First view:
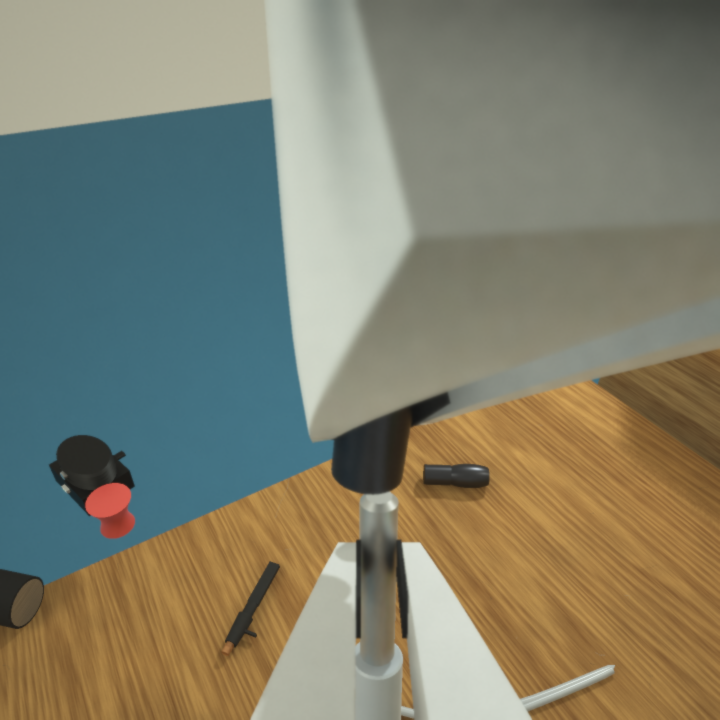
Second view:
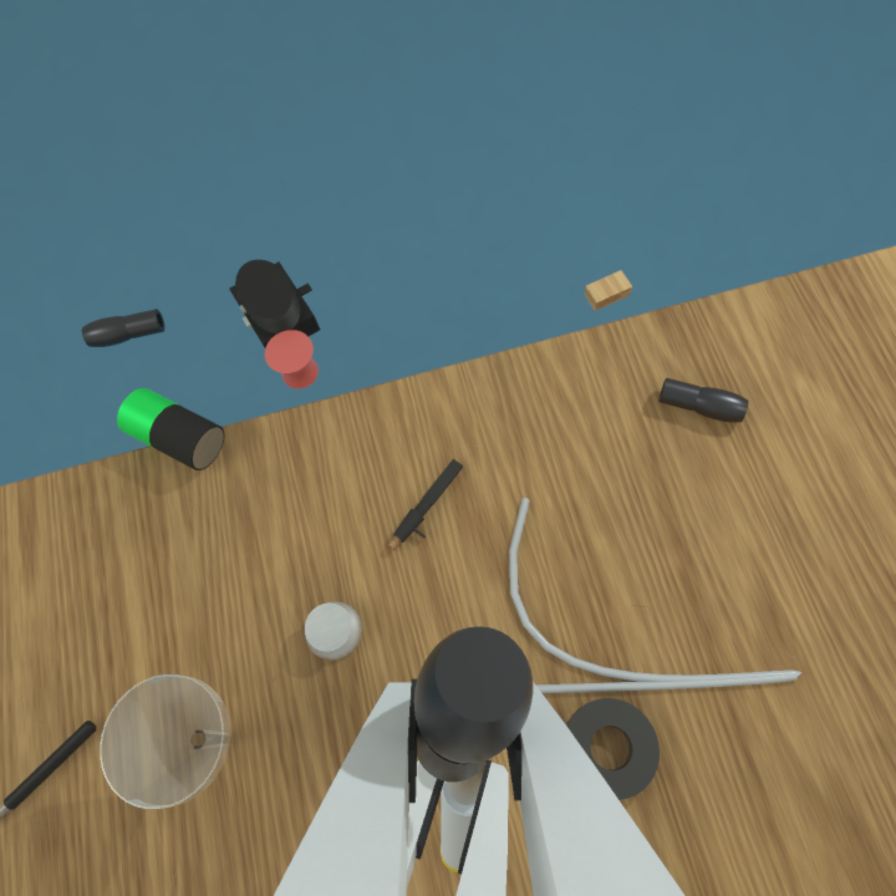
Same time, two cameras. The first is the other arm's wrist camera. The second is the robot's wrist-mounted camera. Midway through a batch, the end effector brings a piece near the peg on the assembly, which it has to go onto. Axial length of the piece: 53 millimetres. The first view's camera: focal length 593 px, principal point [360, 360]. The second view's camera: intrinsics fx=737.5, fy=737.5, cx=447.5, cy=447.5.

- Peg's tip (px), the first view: [379, 496]
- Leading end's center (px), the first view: [366, 473]
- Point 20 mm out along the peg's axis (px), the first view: [380, 425]
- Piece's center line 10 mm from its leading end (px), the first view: [371, 436]
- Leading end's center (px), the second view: [452, 740]
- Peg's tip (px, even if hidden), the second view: [472, 732]
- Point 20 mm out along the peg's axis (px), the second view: [475, 703]
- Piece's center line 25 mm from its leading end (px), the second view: [464, 714]
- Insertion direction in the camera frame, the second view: [-0.01, 0.61, 0.79]
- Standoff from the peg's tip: 10.6 mm
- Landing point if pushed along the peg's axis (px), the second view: [451, 754]
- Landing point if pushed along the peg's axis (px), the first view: [366, 510]
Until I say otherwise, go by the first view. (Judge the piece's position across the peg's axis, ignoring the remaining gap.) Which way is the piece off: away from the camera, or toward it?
toward
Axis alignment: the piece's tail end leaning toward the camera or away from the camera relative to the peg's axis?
Toward
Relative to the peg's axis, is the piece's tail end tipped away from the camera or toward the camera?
Toward
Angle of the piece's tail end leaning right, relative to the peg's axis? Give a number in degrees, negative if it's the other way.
6
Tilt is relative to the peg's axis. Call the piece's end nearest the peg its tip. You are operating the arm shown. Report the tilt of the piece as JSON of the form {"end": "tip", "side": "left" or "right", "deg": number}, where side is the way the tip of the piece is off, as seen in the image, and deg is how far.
{"end": "tip", "side": "left", "deg": 6}
